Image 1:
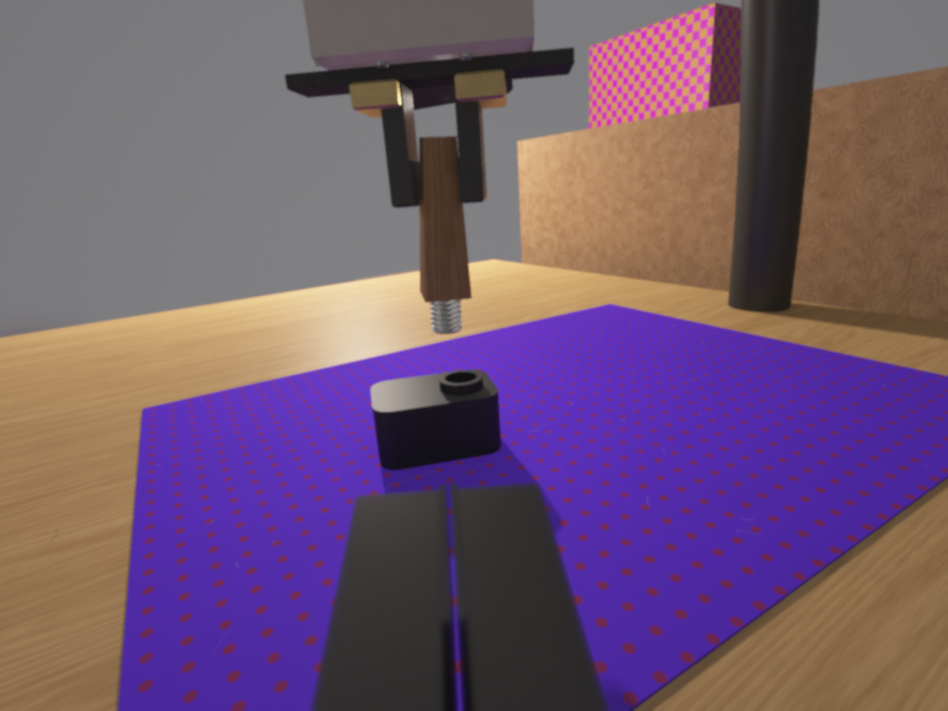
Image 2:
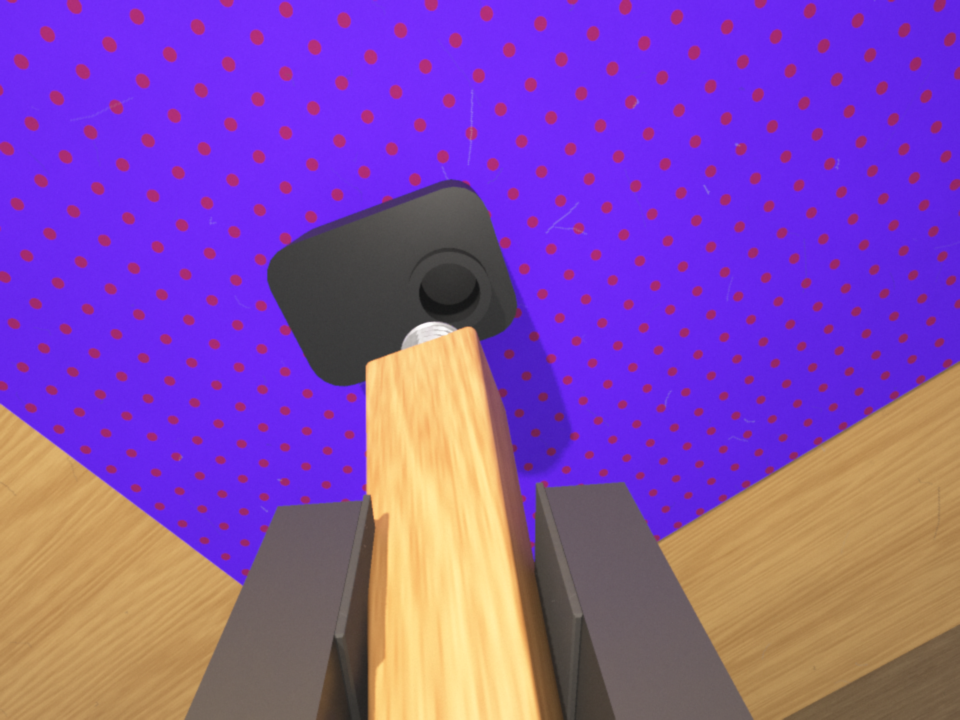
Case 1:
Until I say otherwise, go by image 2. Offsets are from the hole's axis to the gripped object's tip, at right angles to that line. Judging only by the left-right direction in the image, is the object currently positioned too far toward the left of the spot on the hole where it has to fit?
Yes

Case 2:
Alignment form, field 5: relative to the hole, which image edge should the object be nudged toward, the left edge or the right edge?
Right edge

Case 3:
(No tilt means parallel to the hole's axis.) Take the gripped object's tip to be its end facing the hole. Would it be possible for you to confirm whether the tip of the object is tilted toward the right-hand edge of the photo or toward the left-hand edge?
It is tilted toward the left-hand edge.

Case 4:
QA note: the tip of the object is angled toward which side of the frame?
Left

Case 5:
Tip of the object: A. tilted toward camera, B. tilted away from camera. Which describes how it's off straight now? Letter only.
A

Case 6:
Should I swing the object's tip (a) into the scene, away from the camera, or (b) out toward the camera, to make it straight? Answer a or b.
a

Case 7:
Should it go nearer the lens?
Yes

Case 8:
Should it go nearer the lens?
Yes
